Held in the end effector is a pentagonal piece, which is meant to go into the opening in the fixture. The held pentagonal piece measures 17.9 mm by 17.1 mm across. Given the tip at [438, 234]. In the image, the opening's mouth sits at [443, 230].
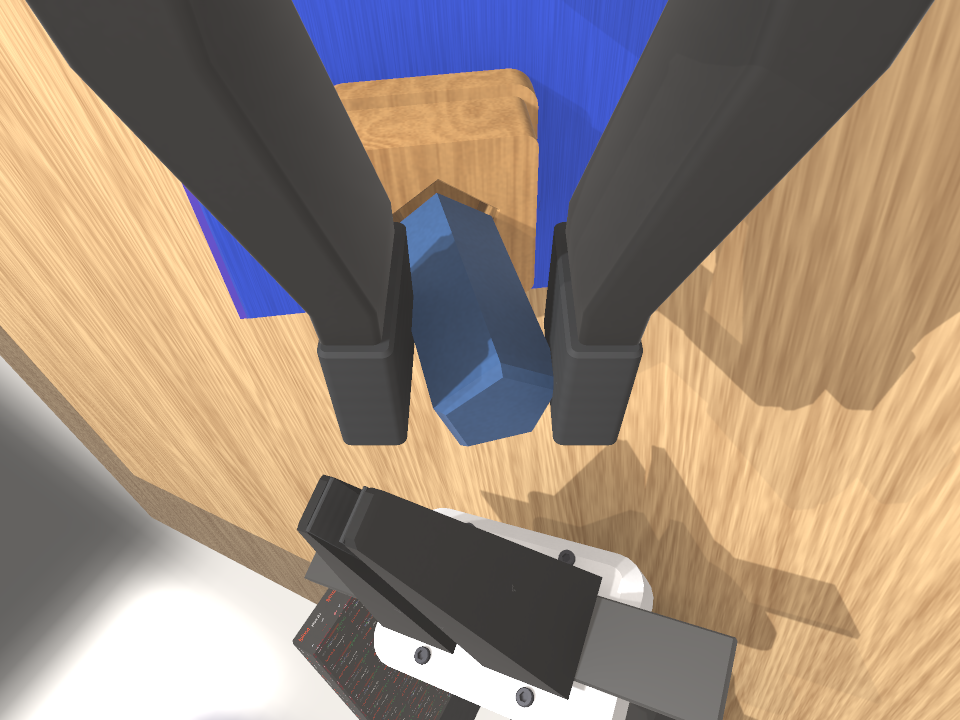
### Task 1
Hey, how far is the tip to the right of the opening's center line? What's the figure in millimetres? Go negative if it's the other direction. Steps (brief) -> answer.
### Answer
Tip at [438, 234], opening at [443, 230]
Gap along the axis ≈ 1.2 mm
Pushed straight in, it lands at [437, 230]
Its miss has a component of 5.4 px to the left
Scale that way ≈ 5.92 px/mm
Offset = 5.4 / 5.92 = 0.9 mm
Answer: -0.9
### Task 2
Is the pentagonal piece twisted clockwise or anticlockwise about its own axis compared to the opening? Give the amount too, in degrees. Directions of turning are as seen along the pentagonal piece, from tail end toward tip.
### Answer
clockwise, 2°
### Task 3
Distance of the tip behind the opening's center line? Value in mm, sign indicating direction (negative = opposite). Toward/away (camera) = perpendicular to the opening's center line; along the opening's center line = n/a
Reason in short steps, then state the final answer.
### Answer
Tip at [438, 234], opening at [443, 230]
Gap along the axis ≈ 1.2 mm
Pushed straight in, it lands at [437, 230]
Its miss has a component of 1.4 px toward the viewer
Scale that way ≈ 4.74 px/mm
Offset = 1.4 / 4.74 = 0.3 mm
Answer: -0.3
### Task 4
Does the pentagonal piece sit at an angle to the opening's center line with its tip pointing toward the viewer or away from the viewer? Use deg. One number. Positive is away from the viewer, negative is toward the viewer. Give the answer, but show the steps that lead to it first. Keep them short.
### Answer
Tip at [438, 234]
30 mm back along its center line: [486, 370]
If it were straight, that would be at [454, 370]
The difference has a component of 6.0 px away from the viewer
At about 4.59 px/mm, that's 6.0 / 4.59 = 1.3 mm
Its tail end leans asin(1.3 / 30) = 2° that way, so its tip points toward the viewer
Answer: -2
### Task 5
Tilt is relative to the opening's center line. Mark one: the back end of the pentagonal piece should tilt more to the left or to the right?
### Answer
left
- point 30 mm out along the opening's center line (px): [460, 364]
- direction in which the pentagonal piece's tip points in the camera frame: [-0.26, -0.75, 0.61]
